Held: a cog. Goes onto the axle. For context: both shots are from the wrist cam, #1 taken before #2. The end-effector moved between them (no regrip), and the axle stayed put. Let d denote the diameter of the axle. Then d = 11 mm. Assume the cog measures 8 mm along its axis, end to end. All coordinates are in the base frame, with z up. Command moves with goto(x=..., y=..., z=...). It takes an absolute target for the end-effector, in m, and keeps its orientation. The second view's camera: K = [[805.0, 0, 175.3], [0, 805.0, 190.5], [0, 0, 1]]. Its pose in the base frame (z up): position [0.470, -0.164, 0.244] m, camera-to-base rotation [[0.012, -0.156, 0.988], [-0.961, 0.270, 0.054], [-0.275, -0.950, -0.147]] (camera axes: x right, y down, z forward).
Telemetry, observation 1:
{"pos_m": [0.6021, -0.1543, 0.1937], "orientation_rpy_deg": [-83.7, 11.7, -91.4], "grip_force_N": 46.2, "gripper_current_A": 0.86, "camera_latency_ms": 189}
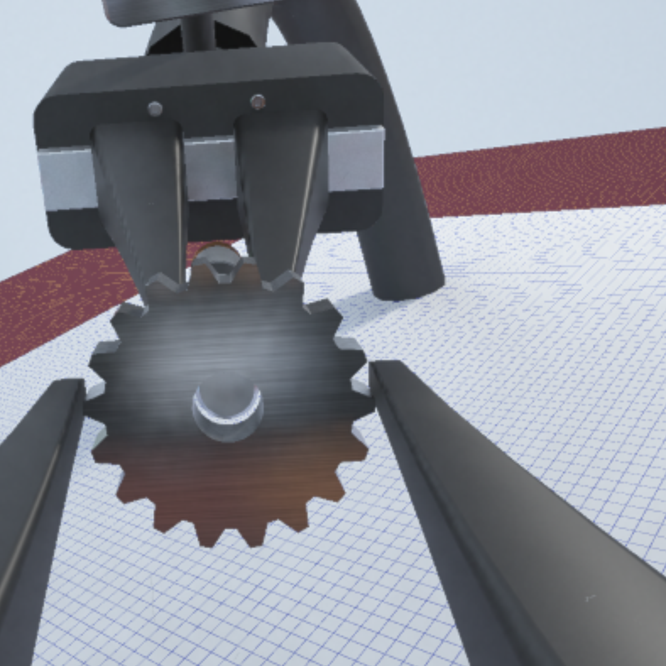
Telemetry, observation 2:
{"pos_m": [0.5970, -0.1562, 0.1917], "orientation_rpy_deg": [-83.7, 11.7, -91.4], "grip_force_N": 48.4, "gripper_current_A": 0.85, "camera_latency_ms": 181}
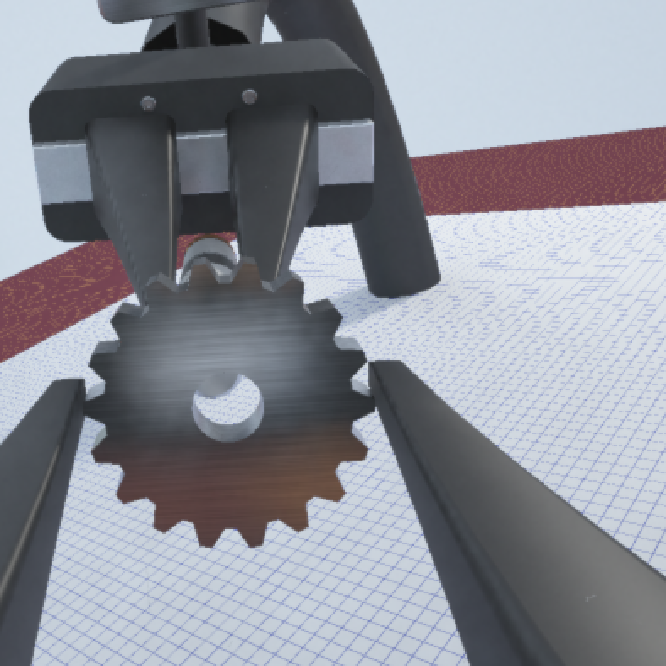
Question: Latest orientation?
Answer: [-83.7, 11.7, -91.4]

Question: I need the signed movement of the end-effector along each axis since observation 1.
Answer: [-0.0051, -0.0019, -0.0020]
